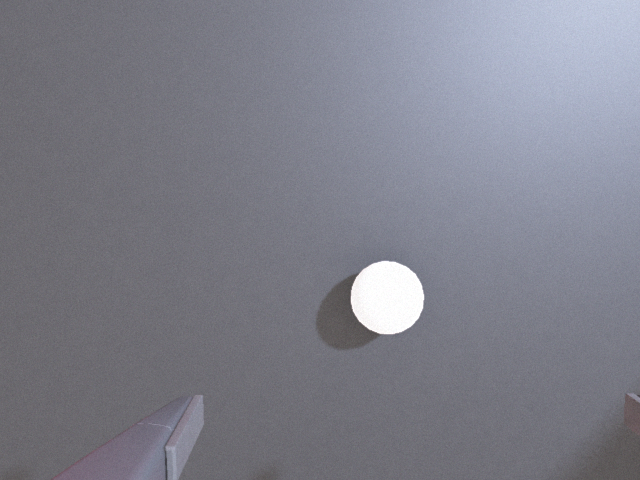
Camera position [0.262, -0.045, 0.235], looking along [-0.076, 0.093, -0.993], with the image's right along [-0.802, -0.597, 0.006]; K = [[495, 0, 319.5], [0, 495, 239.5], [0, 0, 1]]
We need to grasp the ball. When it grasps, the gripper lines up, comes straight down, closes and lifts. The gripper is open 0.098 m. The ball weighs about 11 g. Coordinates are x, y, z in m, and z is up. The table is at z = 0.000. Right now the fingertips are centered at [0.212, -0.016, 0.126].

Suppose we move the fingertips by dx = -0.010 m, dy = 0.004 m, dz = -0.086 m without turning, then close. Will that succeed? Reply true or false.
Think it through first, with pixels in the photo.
Open fingertips: [266, 332] and [505, 331]
Their height above the table: 0.039 m
Way in: clear.
Between the pads: nothing. They close 0.008 m short of it.
Answer: false

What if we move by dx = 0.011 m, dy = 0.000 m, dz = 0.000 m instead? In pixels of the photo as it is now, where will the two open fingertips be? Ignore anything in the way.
[163, 381] and [585, 379]

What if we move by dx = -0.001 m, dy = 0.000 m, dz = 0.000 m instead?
[206, 410] and [625, 409]
